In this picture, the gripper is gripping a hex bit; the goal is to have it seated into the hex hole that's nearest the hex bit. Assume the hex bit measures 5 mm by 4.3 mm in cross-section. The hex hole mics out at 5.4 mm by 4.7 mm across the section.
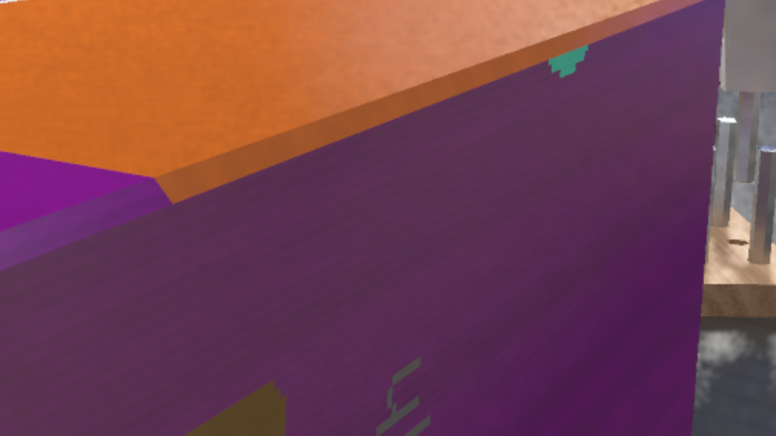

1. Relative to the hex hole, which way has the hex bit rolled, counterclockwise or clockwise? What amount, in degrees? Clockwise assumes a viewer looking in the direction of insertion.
Hard to tell from this view: somewhere between 10° clockwise and 23° counterclockwise. A closer look or another angle would help.
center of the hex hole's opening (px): x=738, y=242
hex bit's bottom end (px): x=743, y=180
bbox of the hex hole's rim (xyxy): [727, 239, 749, 245]
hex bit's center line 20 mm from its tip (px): x=749, y=96
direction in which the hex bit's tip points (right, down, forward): [-0.03, 0.98, 0.18]
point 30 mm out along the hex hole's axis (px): x=748, y=117
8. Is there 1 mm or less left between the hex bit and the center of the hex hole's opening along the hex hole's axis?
no
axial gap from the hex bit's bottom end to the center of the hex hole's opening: 1.48 cm
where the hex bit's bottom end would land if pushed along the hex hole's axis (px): x=738, y=242
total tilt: 0°
